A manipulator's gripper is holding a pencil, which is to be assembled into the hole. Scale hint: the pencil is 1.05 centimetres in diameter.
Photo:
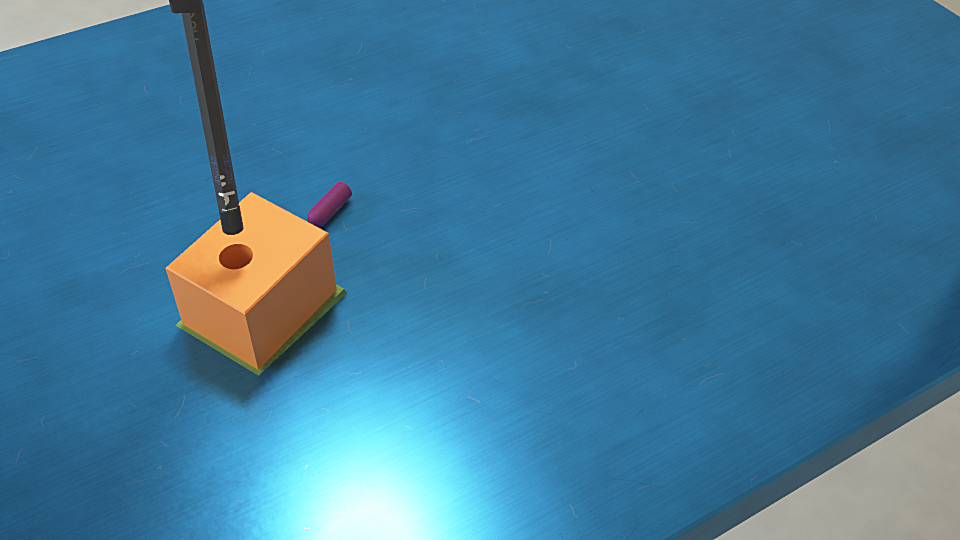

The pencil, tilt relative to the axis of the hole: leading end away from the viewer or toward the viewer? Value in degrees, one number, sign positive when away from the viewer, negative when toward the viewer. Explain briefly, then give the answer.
Leading end at (233, 231)
50 mm back along its center line: (216, 136)
If it were straight, that would be at (216, 157)
The difference has a component of 26.2 px away from the viewer
At about 1.45 px/mm, that's 26.2 / 1.45 = 18.1 mm
Its tail end leans asin(18.1 / 50) = 21° that way, so its leading end points toward the viewer
Answer: -21
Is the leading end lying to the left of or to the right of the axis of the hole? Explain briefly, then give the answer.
Leading end at (233, 231), hole at (235, 256)
Gap along the axis ≈ 19.9 mm
Pushed straight in, it lands at (239, 257)
Its miss has a component of 3.3 px to the right
Scale that way ≈ 2.01 px/mm
Offset = 3.3 / 2.01 = 1.6 mm
Answer: right
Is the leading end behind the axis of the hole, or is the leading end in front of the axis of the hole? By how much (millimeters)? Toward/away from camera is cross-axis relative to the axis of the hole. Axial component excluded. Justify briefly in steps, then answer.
Leading end at (233, 231), hole at (235, 256)
Gap along the axis ≈ 19.9 mm
Pushed straight in, it lands at (239, 257)
Its miss has a component of 2.1 px toward the viewer
Scale that way ≈ 1.46 px/mm
Offset = 2.1 / 1.46 = 1.4 mm
Answer: 1.4 mm in front
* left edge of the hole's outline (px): (218, 260)
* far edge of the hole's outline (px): (233, 244)
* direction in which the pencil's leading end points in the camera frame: [0.06, 0.88, 0.47]
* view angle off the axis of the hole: 43 degrees
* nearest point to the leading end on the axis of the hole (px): (229, 229)
